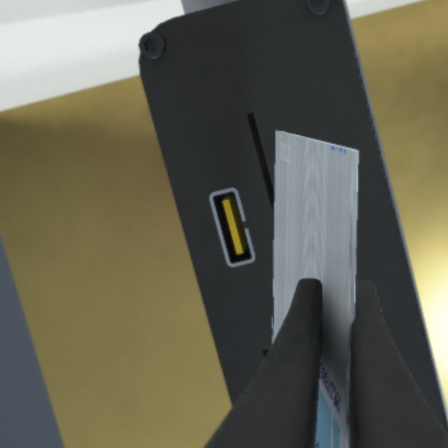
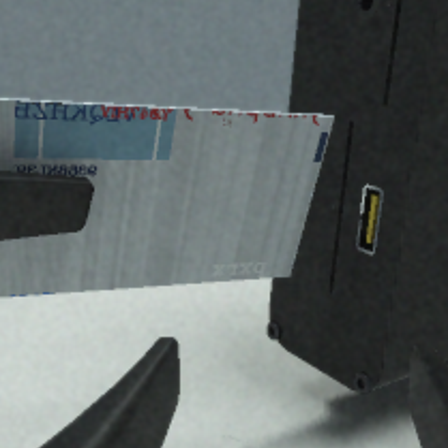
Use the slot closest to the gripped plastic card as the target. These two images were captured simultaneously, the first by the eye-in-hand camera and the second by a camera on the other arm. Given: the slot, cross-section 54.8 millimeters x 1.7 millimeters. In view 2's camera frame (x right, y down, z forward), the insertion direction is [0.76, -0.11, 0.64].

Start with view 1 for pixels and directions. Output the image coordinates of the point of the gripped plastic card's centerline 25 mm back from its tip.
(289, 262)

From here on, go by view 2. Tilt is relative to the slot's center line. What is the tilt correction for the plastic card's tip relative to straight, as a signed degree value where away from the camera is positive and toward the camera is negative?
+12°

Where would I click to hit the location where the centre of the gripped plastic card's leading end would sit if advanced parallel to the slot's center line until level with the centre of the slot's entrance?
(342, 197)

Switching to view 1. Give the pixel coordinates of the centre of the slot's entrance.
(277, 216)

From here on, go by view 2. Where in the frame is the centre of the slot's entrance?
(340, 210)

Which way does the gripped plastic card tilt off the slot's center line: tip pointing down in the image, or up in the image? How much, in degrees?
4° down

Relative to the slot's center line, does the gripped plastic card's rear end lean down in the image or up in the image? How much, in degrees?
4° up

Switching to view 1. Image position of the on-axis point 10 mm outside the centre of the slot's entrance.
(273, 224)

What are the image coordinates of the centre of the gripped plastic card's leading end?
(275, 242)

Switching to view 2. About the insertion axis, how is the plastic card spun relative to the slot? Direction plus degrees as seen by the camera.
CW 16°

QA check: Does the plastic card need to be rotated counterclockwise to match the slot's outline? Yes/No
Yes

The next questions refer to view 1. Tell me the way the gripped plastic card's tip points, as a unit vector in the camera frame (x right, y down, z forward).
[-0.18, -0.06, 0.98]

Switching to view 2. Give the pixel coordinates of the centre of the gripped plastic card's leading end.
(310, 201)

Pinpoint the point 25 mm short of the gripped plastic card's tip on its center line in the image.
(231, 202)

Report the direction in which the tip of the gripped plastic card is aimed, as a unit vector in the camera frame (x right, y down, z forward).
[0.89, -0.04, 0.46]

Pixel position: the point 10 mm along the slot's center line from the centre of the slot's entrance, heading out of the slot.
(317, 212)

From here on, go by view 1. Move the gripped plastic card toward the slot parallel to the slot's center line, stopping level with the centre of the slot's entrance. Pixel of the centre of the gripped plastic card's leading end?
(280, 231)

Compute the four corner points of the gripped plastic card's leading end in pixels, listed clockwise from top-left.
(275, 136), (279, 136), (275, 346), (271, 346)

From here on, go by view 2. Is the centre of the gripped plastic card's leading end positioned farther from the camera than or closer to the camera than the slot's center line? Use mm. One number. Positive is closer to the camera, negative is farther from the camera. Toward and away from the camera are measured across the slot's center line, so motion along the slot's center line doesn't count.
1

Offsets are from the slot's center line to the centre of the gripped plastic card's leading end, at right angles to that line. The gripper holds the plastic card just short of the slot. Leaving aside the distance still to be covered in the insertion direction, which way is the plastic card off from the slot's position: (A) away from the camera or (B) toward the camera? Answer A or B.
B

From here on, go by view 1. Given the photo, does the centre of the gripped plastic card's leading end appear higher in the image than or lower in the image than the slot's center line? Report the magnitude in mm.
4 mm lower

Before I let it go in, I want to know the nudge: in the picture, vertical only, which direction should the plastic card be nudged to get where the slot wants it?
Up

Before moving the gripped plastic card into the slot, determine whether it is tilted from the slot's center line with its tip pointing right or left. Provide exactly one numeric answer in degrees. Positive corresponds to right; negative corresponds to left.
-13
